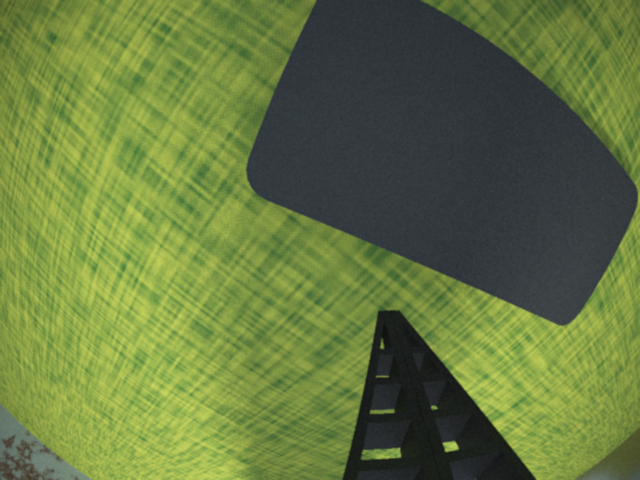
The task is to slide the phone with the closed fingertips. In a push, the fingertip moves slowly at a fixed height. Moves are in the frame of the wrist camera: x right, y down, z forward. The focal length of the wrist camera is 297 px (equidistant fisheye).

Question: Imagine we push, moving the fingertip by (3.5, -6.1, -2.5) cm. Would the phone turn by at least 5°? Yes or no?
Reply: Yes
